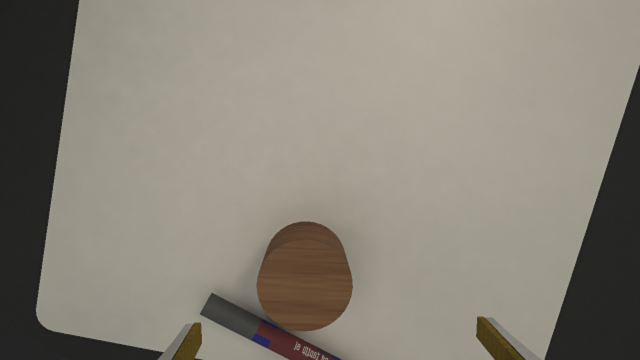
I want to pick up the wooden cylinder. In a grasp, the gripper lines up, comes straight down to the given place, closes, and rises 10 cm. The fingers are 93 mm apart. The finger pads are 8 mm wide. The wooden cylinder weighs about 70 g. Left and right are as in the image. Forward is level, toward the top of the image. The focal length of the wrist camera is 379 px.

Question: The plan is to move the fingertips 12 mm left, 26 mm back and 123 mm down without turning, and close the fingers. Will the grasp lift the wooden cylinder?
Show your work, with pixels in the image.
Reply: Open fingertips: (236, 271) and (375, 269)
Their height above the table: 19 mm
Way in: clear.
The fingers overlap it by 26 mm from their tips.
Width at the pads: 57 mm
Once gripped, the pads press on it head-on.
Weight: about 70 g
Center of mass: (305, 272), 0 mm horizontally from the middle of where it's gripped
The pads can hold that.
Answer: Yes
